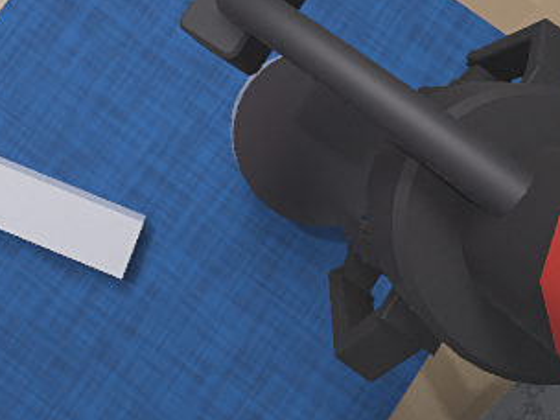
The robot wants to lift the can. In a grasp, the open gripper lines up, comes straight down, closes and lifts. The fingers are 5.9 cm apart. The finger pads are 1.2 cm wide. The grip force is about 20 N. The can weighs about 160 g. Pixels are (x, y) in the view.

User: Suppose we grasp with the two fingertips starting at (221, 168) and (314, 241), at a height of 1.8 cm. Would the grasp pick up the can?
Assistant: No
